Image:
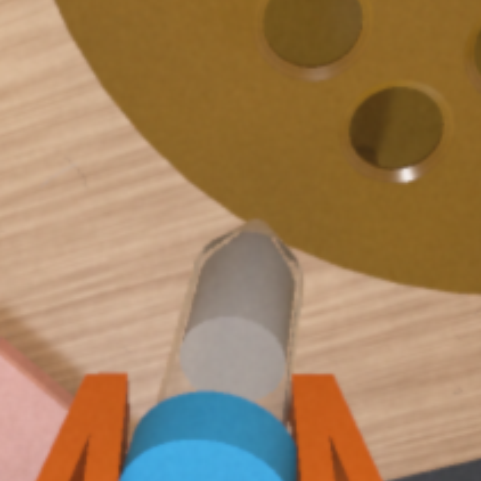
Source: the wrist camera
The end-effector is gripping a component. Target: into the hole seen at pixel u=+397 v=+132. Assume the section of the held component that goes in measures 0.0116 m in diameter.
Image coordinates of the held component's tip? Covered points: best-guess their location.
[257, 230]
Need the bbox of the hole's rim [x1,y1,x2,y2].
[349, 89, 444, 173]
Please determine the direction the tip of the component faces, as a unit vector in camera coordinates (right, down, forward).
[0.12, -0.52, 0.85]
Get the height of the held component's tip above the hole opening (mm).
24.7
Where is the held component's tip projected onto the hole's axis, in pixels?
[422, 239]
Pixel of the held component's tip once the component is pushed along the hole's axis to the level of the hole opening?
[254, 124]
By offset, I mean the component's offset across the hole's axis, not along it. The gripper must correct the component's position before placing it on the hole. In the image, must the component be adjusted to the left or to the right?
To the right
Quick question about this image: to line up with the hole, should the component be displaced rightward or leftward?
It should be displaced rightward.
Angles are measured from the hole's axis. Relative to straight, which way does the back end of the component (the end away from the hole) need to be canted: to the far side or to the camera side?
Far side
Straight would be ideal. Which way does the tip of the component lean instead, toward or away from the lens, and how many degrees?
Away from the lens, 5°
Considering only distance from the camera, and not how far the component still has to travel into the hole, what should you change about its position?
Move it farther from the camera
